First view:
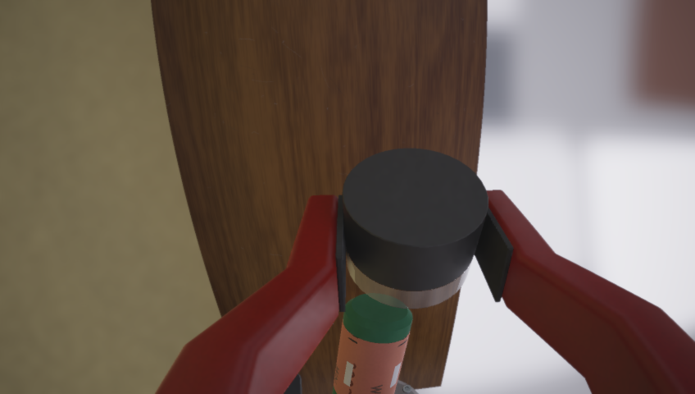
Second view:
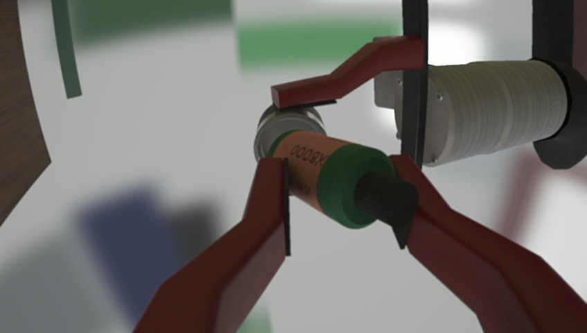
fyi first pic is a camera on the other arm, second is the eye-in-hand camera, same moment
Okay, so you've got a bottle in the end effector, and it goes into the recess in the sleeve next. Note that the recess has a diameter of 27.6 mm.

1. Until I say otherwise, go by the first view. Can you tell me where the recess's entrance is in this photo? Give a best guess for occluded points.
(408, 256)
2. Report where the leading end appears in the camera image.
(379, 306)
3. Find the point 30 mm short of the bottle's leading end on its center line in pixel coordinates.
(366, 376)
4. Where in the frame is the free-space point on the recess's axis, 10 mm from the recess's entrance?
(405, 277)
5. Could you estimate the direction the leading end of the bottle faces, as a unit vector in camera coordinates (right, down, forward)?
[0.12, -0.96, -0.25]
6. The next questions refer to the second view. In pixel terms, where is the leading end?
(292, 159)
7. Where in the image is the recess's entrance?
(291, 149)
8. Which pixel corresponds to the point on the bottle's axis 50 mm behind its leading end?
(387, 199)
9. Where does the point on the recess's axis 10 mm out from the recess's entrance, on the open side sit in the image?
(291, 159)
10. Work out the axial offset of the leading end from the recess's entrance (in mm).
24.7 mm
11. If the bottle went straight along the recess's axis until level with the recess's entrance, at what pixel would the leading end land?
(291, 134)
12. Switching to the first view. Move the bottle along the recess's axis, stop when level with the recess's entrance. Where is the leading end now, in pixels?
(382, 259)
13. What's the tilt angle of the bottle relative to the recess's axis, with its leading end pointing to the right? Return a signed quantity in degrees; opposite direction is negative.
4.6
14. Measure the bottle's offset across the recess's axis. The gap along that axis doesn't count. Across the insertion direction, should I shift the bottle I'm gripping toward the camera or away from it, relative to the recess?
I should shift it away from the camera.
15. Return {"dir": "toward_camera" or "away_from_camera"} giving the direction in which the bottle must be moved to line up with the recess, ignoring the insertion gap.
{"dir": "away_from_camera"}
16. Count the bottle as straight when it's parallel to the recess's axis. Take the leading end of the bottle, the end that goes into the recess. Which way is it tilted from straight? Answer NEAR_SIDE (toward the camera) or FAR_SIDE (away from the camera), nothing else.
FAR_SIDE
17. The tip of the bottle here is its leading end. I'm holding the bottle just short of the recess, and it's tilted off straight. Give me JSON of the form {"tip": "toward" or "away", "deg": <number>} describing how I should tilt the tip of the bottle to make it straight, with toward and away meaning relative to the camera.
{"tip": "toward", "deg": 28.8}
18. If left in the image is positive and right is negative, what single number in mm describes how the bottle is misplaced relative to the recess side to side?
+7.0 mm
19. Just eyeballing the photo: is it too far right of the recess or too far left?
It's too far left.
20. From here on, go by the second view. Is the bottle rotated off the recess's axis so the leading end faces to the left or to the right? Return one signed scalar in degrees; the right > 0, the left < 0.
-26.9
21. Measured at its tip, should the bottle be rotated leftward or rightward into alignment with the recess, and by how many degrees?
Rightward, 26.9°
